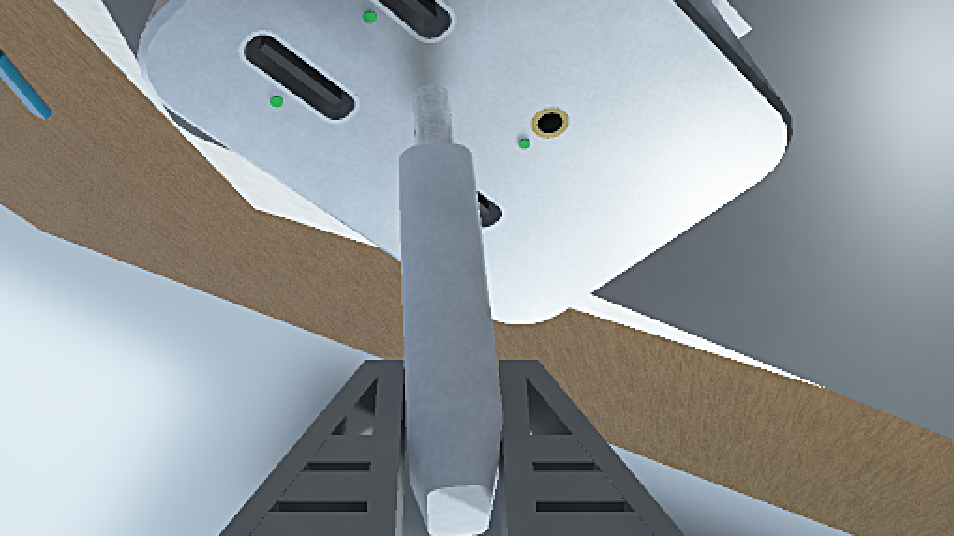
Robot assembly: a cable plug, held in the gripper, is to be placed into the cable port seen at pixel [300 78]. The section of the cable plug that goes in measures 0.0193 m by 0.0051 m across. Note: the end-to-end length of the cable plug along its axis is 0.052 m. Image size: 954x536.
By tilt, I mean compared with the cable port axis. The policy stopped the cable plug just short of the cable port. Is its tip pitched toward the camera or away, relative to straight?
Its tip is pitched toward the camera.
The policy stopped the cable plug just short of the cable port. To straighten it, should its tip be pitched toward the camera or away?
Its tip should be pitched away from the camera.
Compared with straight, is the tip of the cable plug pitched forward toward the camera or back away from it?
The tip is pitched forward toward the camera.
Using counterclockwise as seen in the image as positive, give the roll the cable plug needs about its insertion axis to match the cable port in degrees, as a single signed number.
43
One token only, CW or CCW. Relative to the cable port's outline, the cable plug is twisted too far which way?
CW
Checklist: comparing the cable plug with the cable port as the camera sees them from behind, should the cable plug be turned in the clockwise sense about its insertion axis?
No
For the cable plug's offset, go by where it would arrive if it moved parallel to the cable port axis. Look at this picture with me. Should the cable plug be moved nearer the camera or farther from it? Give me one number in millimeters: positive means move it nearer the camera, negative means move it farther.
+2.2 mm
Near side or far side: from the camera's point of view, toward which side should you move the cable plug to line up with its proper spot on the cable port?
Near side
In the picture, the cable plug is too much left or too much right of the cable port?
Too much right
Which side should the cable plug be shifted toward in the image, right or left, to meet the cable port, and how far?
Left, 19.7 mm
